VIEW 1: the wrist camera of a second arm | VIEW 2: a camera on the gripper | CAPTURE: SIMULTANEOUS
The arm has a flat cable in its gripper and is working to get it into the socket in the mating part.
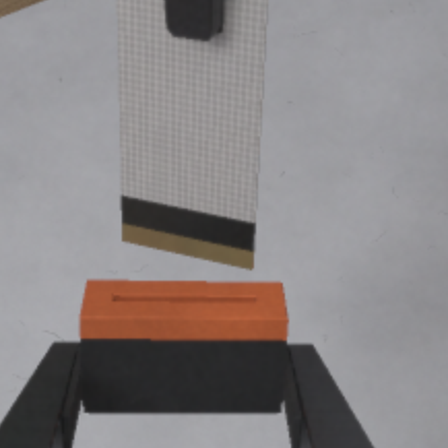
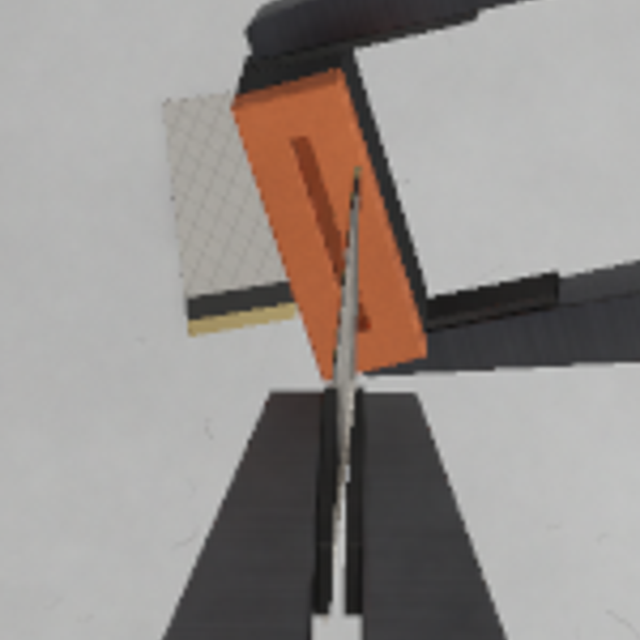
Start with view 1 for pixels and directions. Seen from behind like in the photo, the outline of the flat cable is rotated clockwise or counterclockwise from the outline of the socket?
clockwise
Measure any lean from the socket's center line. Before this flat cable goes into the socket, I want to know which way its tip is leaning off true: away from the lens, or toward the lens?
Away from the lens
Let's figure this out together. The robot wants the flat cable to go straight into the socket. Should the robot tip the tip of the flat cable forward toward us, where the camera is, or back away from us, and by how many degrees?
Forward toward us, 2 degrees.
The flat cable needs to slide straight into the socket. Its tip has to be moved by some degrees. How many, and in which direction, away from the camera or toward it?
2 degrees, toward the camera.
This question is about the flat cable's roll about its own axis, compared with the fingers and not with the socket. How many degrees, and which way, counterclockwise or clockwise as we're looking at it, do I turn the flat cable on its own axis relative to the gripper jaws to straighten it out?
4 degrees counterclockwise
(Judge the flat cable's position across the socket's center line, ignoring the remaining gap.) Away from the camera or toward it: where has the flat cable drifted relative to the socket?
Toward it
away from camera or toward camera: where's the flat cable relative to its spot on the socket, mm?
toward camera, 2.7 mm
